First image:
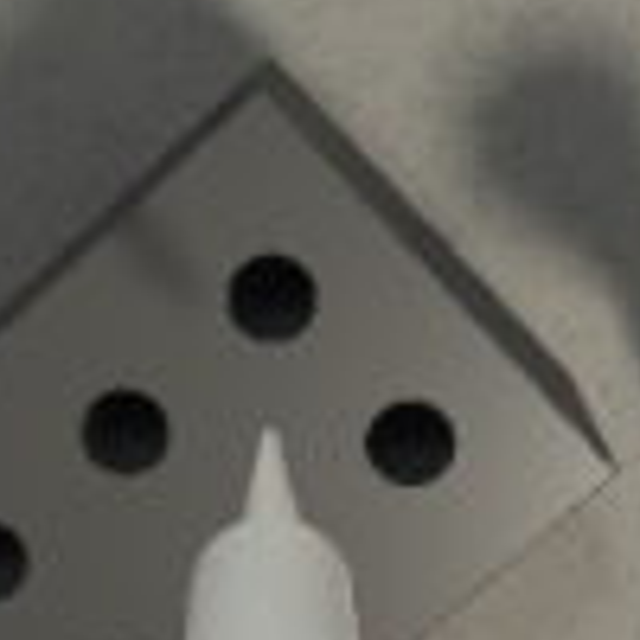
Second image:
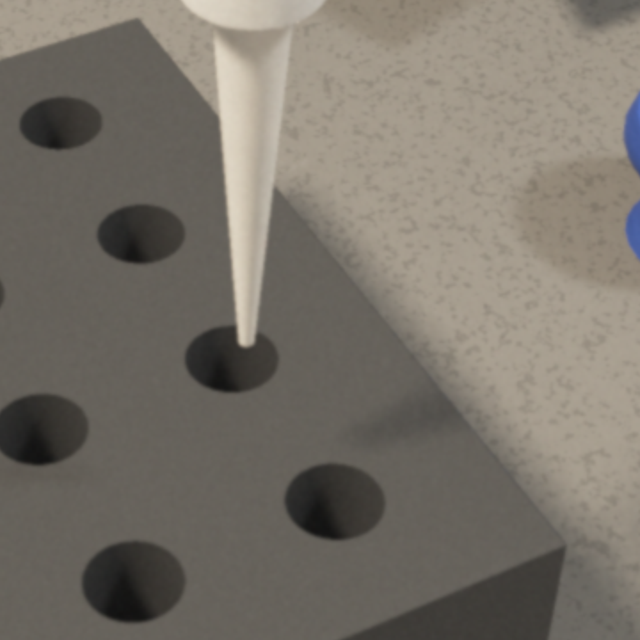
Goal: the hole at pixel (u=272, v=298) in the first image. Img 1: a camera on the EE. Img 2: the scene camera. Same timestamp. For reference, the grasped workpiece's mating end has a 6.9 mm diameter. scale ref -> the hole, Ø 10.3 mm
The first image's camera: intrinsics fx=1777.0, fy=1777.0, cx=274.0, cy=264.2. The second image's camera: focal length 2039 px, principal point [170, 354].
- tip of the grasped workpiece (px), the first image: [269, 436]
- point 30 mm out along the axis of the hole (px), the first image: [262, 368]
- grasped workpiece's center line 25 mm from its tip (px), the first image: [270, 518]
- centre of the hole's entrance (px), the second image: [334, 501]
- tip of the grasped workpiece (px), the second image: [246, 341]
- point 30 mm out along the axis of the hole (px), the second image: [349, 288]
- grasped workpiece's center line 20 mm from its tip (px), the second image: [249, 186]
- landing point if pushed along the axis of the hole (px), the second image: [244, 484]
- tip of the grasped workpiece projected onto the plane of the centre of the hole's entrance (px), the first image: [275, 381]
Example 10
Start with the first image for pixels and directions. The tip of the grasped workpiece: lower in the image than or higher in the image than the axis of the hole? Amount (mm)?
lower, 9 mm
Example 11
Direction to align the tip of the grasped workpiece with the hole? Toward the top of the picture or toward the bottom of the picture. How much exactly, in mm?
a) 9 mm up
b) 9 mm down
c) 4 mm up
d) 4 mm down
a
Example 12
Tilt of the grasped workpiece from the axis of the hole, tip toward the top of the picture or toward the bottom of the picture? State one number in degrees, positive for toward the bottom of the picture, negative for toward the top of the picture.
1
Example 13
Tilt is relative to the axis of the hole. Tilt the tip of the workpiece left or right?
Right
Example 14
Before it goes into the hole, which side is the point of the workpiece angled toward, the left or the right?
It's angled toward the left.
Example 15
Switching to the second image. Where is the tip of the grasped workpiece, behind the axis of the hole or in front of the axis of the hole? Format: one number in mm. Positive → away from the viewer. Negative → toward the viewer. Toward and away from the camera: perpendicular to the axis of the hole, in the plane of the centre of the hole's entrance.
2
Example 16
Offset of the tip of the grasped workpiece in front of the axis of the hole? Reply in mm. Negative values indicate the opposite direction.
-2
